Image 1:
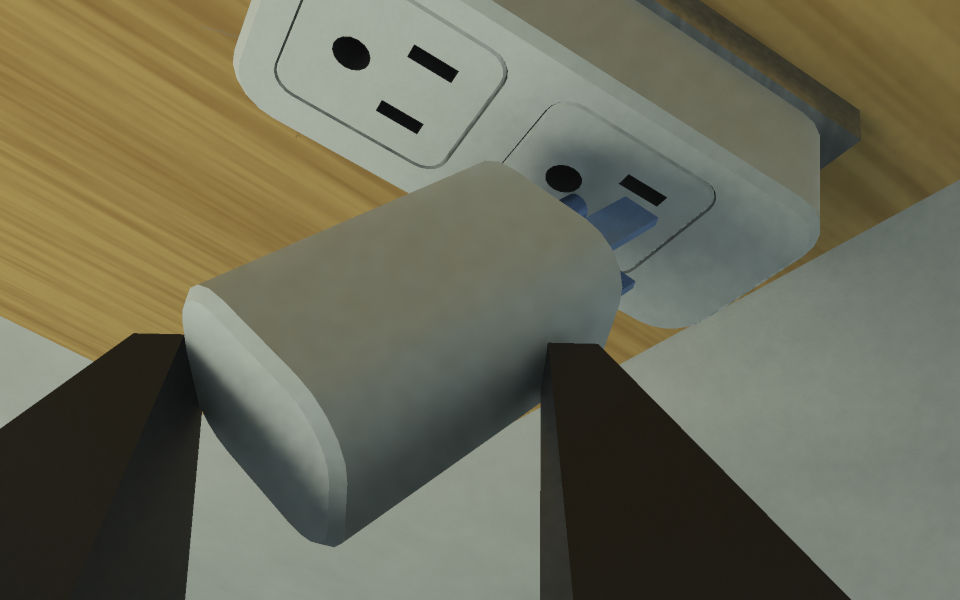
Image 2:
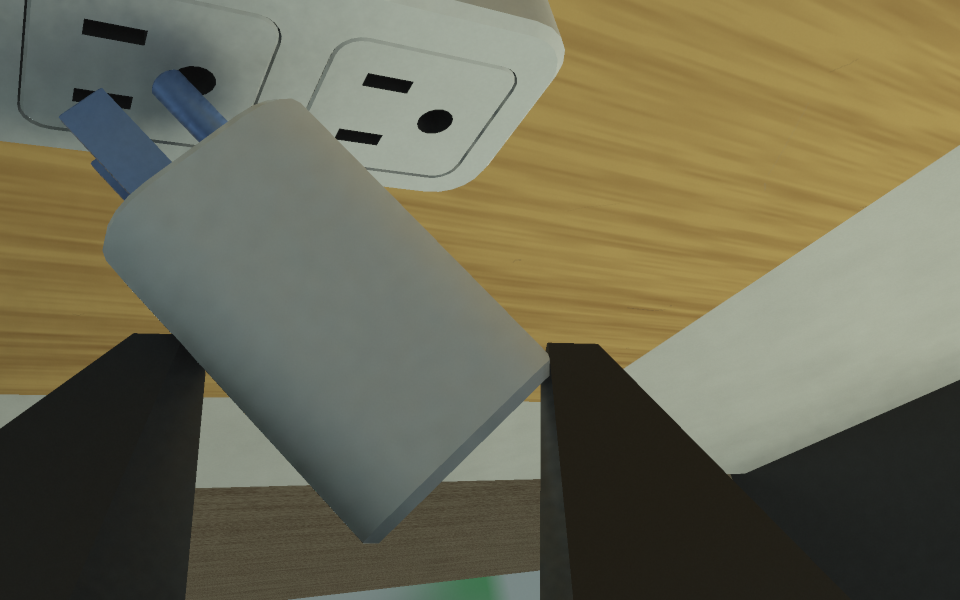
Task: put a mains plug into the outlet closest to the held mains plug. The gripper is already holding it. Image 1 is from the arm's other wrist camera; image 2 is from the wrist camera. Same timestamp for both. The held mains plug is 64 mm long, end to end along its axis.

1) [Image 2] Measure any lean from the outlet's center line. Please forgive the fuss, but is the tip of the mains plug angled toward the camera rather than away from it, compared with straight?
Yes
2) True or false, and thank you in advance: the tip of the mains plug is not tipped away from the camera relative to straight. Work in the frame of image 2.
True
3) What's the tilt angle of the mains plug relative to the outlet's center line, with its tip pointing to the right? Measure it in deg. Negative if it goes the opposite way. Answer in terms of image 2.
-35
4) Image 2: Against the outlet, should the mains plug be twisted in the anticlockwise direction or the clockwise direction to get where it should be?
clockwise
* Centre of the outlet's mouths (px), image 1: (593, 196)
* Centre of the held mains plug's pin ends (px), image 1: (605, 225)
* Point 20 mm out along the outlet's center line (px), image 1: (572, 290)
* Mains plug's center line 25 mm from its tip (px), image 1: (495, 287)
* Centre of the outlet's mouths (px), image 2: (149, 73)
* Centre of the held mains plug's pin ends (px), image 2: (128, 105)
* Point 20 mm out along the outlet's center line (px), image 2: (156, 192)
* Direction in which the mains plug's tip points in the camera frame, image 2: [-0.70, -0.71, 0.12]
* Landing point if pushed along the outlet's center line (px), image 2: (127, 75)
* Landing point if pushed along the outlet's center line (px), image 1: (610, 201)
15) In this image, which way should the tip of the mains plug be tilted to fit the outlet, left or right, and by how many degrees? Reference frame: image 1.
Left, 32 degrees
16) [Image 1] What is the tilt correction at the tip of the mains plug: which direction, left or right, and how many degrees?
Left, 32°
